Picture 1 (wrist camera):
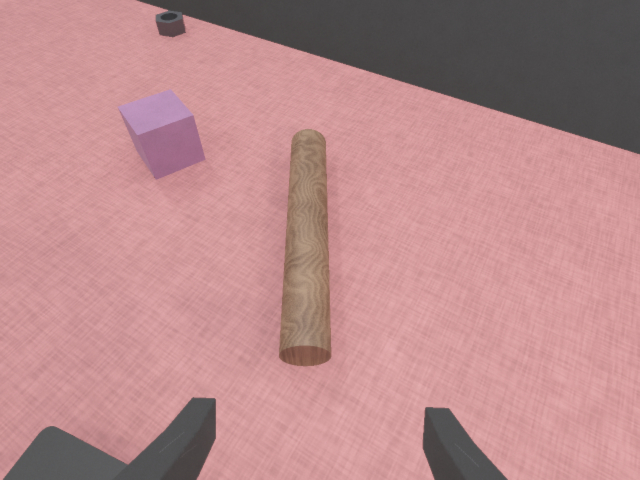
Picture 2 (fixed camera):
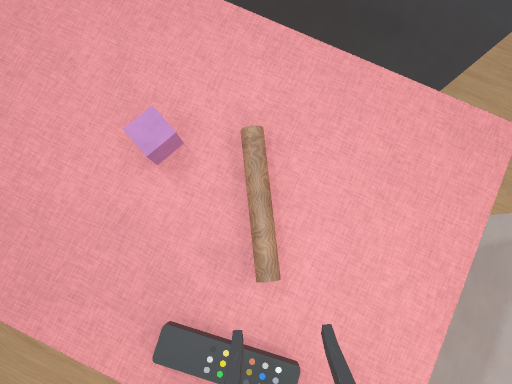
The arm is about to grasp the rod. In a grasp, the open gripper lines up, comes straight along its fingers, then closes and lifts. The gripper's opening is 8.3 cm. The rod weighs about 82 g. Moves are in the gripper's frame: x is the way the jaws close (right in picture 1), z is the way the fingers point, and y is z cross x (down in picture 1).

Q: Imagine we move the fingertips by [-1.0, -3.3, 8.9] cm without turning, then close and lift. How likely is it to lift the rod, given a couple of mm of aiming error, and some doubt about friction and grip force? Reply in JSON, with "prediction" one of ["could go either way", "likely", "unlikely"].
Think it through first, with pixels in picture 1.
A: Open fingertips: [239, 286] and [375, 291]
Their height above the table: 2.5 cm
Way in: clear.
The fingers overlap it by 1.5 cm from their tips.
Width at the pads: 2.8 cm
Once gripped, the pads press on it about 15° from head-on.
Weight: about 82 g
Center of mass: [307, 227]
The pads can hold that.
Answer: {"prediction": "likely"}

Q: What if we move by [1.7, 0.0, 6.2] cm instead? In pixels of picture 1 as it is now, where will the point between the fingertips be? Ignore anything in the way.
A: [352, 361]

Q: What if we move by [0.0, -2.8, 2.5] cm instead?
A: [322, 333]

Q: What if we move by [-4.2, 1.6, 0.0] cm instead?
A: [214, 456]
